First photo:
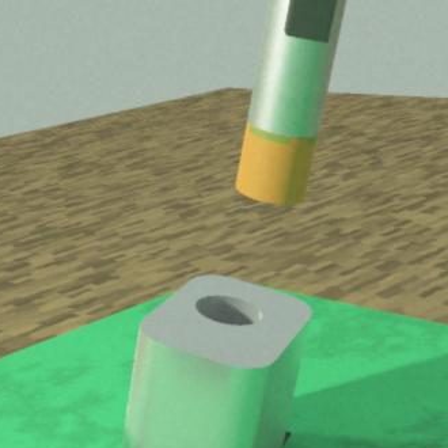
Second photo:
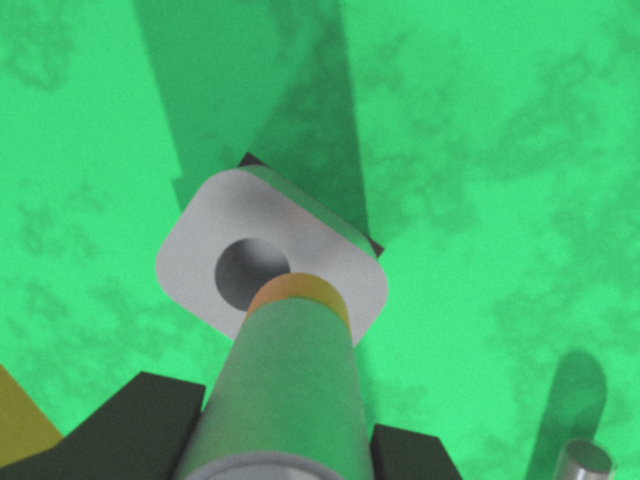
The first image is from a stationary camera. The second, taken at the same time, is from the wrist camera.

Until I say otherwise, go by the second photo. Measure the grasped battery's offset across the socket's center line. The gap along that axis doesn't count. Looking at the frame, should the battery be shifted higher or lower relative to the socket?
Lower
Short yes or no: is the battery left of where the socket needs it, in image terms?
No
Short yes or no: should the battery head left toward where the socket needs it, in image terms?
Yes
